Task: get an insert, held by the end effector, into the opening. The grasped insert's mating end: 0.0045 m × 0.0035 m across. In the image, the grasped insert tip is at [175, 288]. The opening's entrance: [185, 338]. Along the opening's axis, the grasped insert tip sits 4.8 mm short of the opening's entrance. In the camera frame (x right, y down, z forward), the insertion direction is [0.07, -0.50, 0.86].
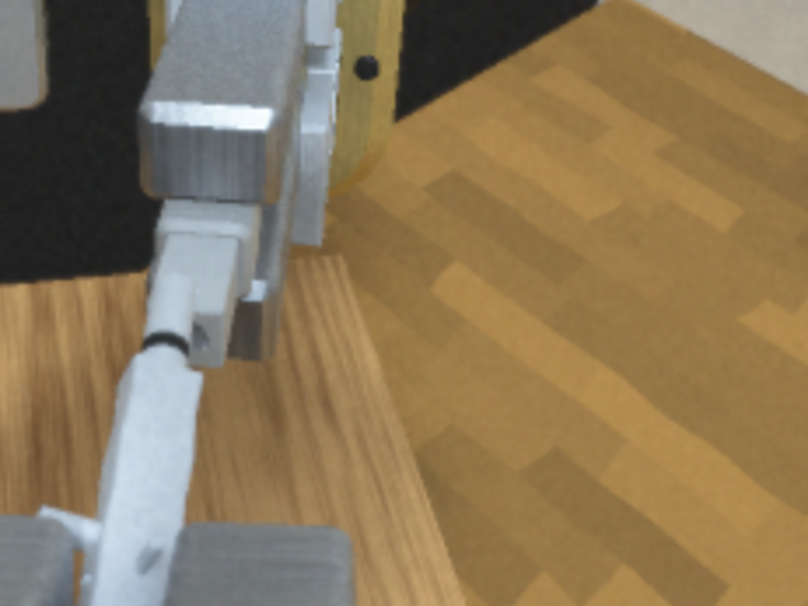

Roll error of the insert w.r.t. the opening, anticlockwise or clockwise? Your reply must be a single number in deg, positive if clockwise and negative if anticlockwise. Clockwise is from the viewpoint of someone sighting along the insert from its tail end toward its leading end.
23
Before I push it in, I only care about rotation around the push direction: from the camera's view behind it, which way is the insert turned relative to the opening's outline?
Clockwise
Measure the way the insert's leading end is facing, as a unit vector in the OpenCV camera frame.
[0.01, -0.59, 0.81]
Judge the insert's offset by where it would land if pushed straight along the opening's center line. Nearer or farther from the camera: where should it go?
farther
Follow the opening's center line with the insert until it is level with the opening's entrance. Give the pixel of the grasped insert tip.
[182, 259]
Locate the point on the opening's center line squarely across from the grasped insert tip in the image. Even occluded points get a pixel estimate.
[177, 369]
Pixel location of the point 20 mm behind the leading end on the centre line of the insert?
[149, 453]
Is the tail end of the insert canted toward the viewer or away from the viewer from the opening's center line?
Away
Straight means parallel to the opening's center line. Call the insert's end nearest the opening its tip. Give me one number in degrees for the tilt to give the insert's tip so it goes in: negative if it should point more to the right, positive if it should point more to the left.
-4°
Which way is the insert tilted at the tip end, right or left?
Left
